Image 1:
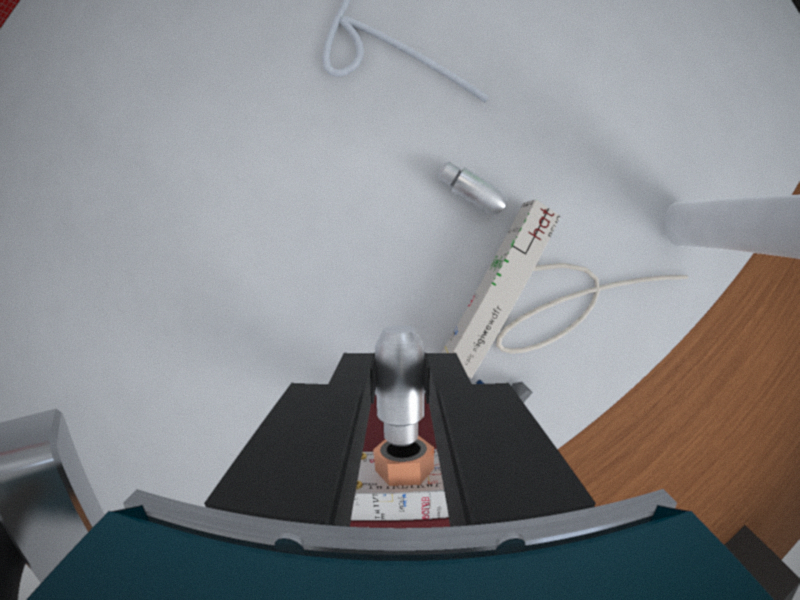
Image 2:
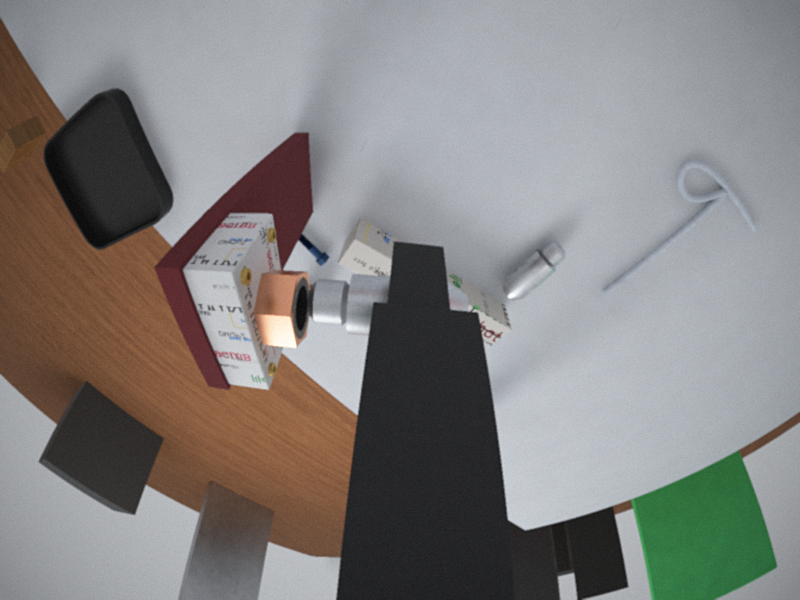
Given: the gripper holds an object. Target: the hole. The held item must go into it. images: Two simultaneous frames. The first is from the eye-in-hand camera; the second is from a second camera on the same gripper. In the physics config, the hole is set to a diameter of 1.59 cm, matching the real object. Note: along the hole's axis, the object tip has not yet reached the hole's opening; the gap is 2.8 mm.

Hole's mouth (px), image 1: [403, 448]
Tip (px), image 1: [401, 440]
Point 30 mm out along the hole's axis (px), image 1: [400, 390]
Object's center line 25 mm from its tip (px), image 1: [400, 391]
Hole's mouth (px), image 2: [301, 308]
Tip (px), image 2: [311, 300]
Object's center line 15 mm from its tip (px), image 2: [353, 304]
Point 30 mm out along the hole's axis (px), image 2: [388, 314]
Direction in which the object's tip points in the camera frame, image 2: [-1.00, -0.08, -0.03]
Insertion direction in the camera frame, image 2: [-1.00, -0.07, -0.01]
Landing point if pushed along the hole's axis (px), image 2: [303, 299]
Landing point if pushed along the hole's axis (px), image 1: [401, 444]
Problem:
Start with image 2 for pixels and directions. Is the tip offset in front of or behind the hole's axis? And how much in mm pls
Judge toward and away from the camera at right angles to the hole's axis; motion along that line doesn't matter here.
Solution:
2.0 mm behind
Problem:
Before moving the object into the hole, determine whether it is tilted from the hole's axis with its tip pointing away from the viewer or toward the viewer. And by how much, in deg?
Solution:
1° toward
